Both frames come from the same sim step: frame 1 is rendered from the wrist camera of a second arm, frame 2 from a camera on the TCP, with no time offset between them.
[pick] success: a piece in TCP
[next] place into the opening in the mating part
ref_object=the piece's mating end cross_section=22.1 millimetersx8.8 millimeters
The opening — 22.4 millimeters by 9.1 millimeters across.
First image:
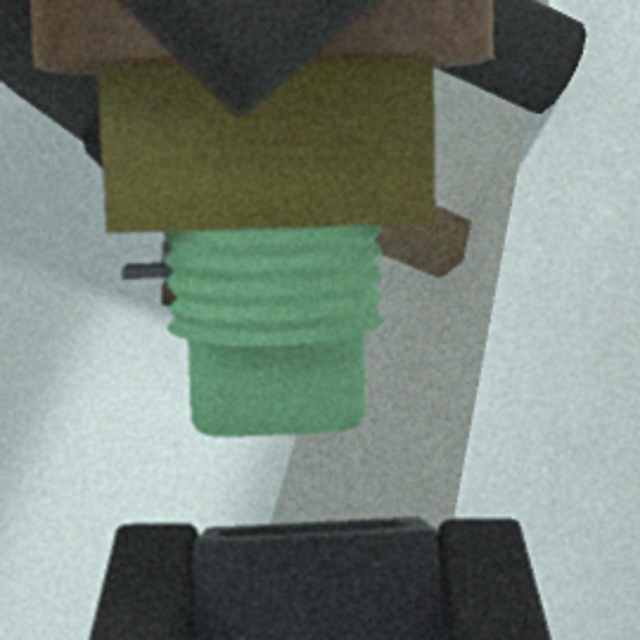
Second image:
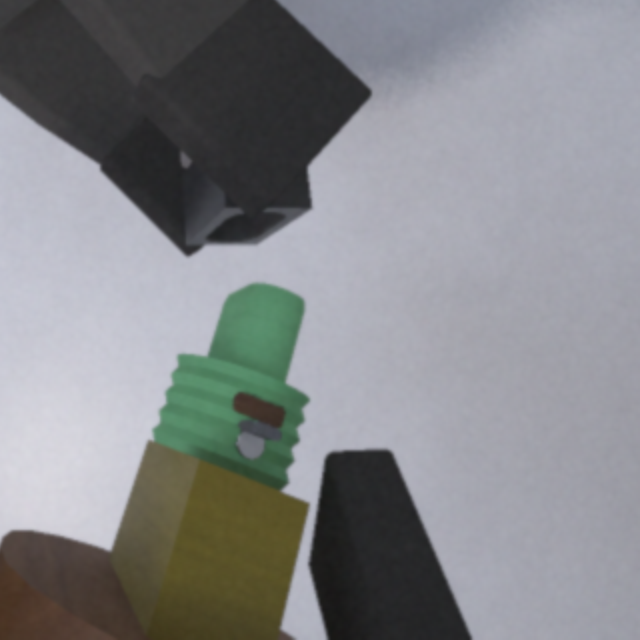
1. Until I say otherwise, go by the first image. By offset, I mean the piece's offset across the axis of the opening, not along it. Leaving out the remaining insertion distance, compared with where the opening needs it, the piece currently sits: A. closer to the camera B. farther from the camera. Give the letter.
B

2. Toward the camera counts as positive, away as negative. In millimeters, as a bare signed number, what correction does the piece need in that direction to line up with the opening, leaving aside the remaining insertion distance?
1.1

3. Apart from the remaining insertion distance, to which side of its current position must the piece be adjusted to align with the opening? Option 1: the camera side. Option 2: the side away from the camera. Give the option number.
1

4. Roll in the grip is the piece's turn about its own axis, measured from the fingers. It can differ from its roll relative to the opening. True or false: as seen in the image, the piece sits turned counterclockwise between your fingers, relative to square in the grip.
False

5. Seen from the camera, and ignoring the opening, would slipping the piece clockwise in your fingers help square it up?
No

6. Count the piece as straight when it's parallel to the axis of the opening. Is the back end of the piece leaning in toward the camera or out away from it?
toward

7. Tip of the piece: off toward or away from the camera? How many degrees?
Away, 22.4°

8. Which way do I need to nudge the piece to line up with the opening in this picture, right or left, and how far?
Right, 3.9 mm

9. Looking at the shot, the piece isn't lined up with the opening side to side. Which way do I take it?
Right
